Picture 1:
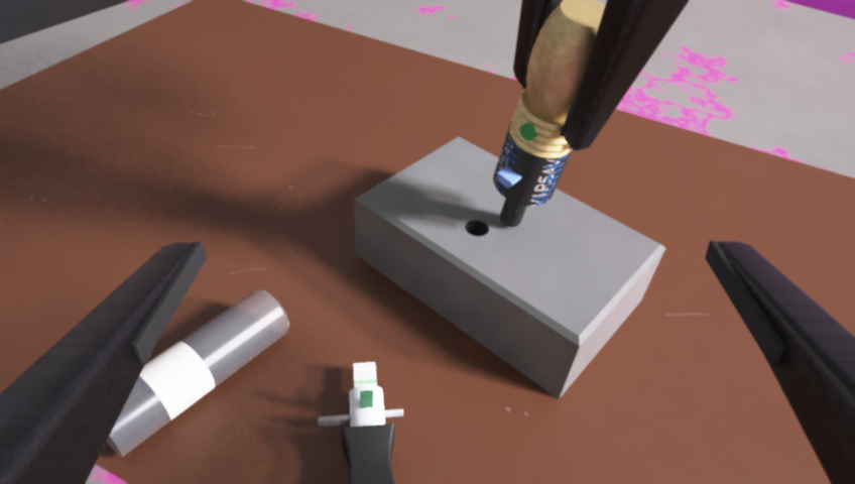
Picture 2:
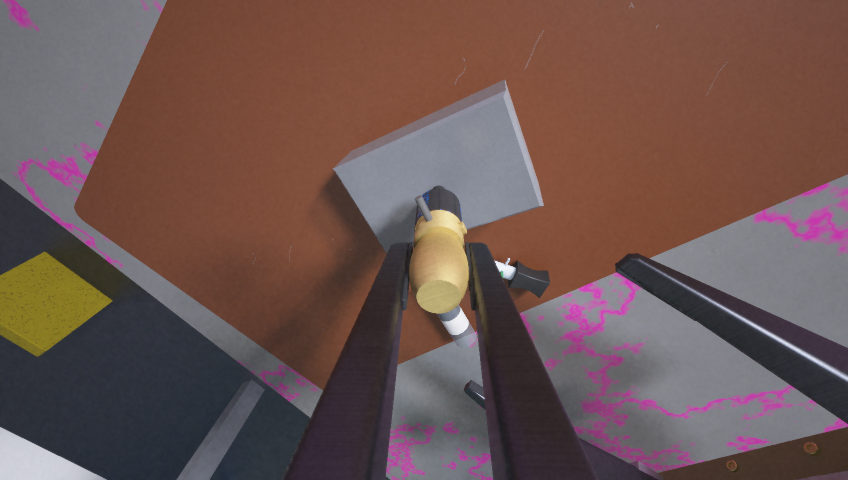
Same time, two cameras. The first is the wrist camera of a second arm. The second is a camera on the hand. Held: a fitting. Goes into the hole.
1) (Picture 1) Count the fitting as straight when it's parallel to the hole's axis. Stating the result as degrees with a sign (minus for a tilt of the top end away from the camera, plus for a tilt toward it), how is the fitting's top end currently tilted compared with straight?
+6°
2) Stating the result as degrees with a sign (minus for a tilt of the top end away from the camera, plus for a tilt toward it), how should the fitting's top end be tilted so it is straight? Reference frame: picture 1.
-6°
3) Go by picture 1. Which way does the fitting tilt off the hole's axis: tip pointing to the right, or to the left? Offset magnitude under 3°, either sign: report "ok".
left
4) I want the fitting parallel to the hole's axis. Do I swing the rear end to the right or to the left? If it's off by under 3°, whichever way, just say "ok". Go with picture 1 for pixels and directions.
left
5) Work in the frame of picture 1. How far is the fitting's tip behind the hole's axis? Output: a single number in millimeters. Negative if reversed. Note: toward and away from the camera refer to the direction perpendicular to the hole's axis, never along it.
+5
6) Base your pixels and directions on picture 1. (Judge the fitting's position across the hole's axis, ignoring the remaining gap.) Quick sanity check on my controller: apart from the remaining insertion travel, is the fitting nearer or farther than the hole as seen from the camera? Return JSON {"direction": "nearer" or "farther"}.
{"direction": "farther"}
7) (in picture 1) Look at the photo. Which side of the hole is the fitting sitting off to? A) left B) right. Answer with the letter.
B
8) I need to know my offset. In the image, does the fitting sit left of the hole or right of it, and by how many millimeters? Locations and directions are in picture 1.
Right of it, 10 mm
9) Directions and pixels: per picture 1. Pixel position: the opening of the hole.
[476, 228]
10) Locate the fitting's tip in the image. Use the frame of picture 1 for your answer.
[510, 219]
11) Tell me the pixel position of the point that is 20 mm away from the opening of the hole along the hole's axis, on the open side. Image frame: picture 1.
[485, 176]
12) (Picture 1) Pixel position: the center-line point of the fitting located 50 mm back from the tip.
[559, 88]
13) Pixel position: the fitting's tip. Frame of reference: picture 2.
[438, 192]
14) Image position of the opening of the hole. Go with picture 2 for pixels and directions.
[435, 210]
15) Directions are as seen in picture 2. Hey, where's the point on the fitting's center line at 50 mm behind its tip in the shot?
[438, 255]
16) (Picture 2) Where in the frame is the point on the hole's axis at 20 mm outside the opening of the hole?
[428, 232]
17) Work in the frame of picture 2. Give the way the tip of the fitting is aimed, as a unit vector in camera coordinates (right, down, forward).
[0.03, -0.55, 0.83]
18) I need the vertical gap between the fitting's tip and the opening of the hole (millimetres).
2 mm
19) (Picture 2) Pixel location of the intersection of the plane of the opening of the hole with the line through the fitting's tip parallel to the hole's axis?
[439, 190]
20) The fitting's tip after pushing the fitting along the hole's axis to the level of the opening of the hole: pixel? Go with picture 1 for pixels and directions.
[509, 223]
